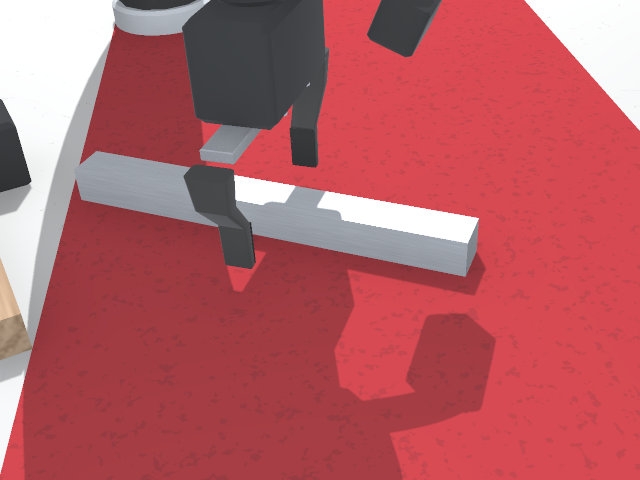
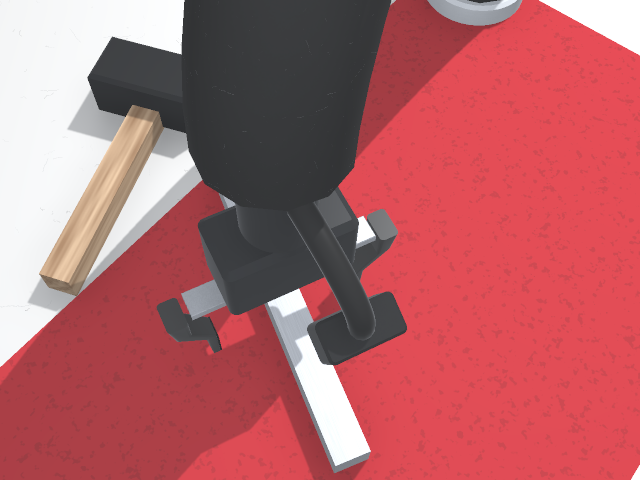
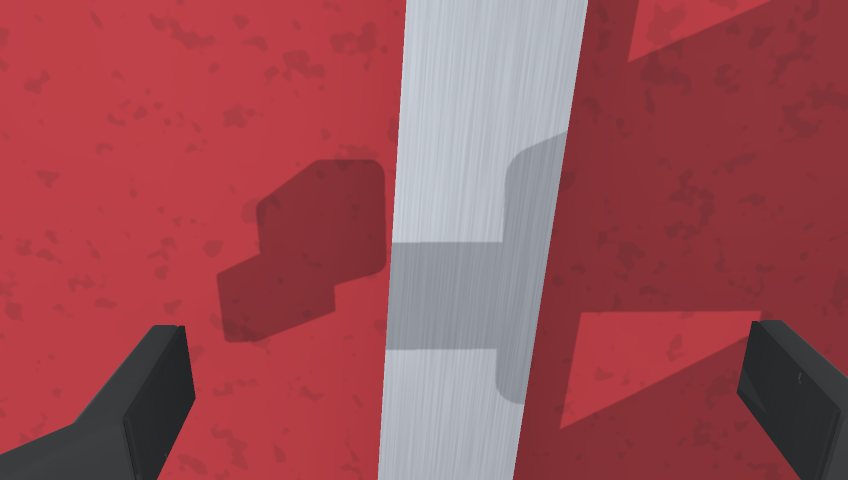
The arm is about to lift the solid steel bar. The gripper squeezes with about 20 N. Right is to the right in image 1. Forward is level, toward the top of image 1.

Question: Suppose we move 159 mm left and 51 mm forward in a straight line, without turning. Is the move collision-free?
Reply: No
